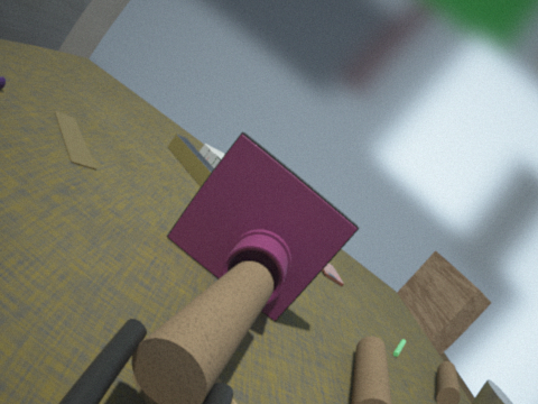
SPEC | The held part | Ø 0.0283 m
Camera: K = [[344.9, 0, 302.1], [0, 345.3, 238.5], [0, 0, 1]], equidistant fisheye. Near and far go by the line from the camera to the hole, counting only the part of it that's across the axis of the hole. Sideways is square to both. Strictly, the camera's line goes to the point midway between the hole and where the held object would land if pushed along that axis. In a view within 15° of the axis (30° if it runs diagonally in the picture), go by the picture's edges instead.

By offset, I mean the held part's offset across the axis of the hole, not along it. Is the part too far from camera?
Yes
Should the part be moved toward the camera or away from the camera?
toward the camera
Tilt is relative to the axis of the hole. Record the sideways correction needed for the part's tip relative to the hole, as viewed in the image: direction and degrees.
Left, 6.6°
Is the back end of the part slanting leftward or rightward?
It slants leftward.
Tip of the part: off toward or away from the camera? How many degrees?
Away, 1.8°
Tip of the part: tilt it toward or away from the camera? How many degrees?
Toward, 1.8°
